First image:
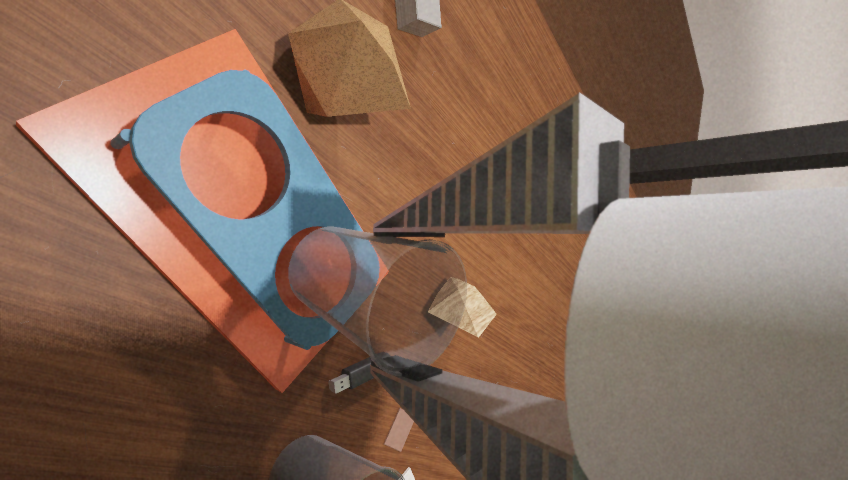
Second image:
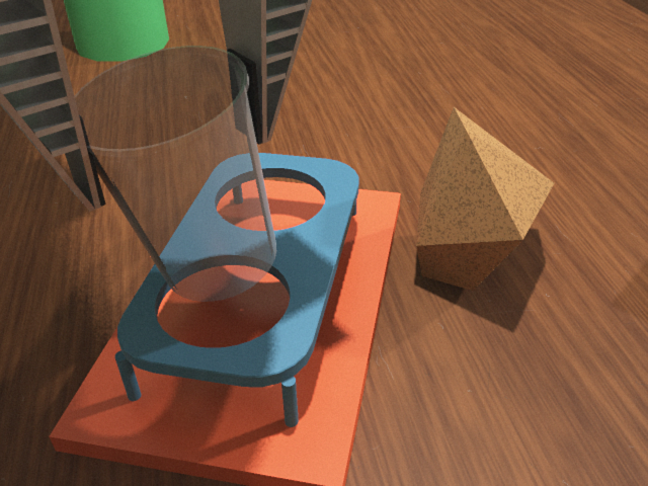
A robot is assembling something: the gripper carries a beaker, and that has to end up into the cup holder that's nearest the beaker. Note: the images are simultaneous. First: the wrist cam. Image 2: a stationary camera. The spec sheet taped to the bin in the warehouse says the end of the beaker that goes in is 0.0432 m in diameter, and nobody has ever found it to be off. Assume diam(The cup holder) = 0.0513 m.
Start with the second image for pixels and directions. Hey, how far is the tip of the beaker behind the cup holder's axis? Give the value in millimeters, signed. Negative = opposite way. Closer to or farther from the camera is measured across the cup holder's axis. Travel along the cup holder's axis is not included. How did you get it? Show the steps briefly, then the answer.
The second image: tip at (220, 257), cup holder at (223, 297)
The first image: tip at (327, 267), cup holder at (319, 272)
Let g be the gap along the axis, d the offset away from the second image's camera, and s the offset to the right in the second image
s ≈ 1.3 mm
In the second image it looks 15.2 mm out along the axis: 0.74 g + 0.68 d = 15.2
In the first image it looks 3.7 mm out along the axis: 0.53 g - 0.81 d + 0.25 s = 3.7
Solving: g = 15.2 mm, d = 5.8 mm
So: 5.8
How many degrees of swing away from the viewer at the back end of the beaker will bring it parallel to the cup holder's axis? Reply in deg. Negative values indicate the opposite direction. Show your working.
If it were straight, the beaker would be seen about 51° from end-on
It's seen about 47° from end-on
Its back end leans 51 - 47 = 4° toward the viewer, so its tip points away from the viewer
So: 4
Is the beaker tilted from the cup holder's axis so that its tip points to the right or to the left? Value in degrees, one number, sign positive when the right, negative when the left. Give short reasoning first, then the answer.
Tip at (220, 257)
50 mm back along its center line: (178, 150)
If it were straight, that would be at (202, 139)
The difference has a component of 25.4 px to the left
At about 3.14 px/mm, that's 25.4 / 3.14 = 8.1 mm
Its back end leans asin(8.1 / 50) = 9° that way, so its tip points to the right
So: 9
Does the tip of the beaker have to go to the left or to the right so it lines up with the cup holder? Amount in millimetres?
Left, 1.3 mm
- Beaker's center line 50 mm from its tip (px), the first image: (388, 293)
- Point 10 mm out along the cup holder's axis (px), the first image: (329, 273)
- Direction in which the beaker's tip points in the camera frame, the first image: [-0.70, -0.19, 0.69]
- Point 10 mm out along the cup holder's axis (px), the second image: (219, 278)
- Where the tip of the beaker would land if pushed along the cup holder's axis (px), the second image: (224, 287)
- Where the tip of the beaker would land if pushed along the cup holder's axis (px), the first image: (311, 265)
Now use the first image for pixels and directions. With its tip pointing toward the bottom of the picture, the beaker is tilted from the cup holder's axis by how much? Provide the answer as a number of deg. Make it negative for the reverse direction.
-10
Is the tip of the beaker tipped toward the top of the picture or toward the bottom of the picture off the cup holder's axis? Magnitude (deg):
Up, 10°
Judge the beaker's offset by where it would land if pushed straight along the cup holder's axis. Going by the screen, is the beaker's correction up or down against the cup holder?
The correction is down on the screen.
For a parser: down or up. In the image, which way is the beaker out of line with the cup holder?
up
